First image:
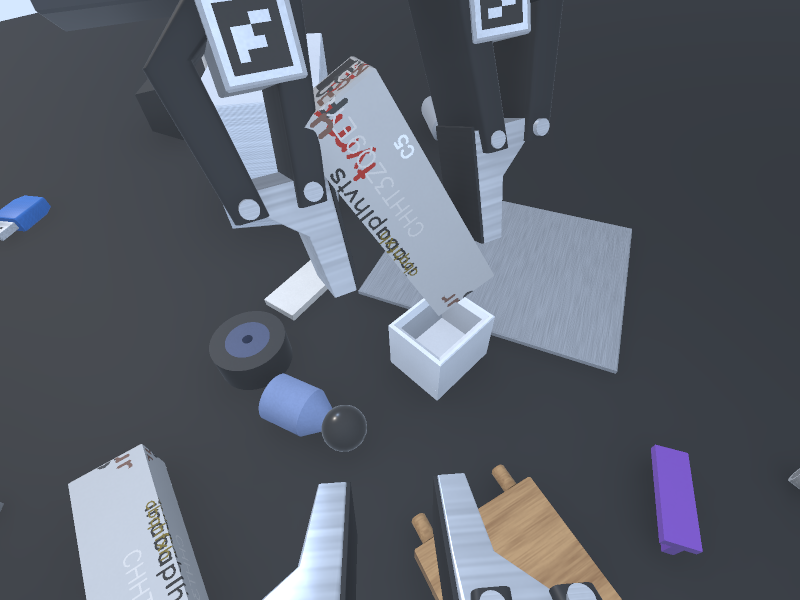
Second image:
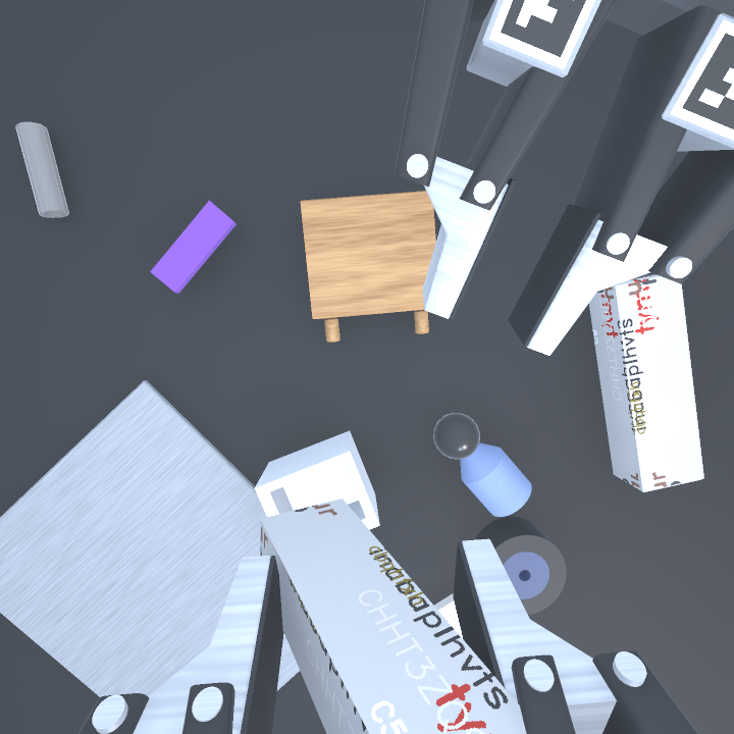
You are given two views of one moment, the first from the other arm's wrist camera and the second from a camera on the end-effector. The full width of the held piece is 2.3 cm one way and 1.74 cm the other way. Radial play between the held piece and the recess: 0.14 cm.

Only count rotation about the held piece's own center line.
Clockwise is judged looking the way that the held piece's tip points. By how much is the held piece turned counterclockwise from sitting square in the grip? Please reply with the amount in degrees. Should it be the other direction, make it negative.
-7
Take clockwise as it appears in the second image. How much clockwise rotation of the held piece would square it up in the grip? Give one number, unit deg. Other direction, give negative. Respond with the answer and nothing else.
-7
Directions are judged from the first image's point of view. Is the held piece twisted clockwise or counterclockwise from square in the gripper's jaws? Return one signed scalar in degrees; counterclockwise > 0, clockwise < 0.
-7
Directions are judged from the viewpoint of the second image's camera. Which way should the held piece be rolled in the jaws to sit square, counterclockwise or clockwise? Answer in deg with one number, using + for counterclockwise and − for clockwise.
7
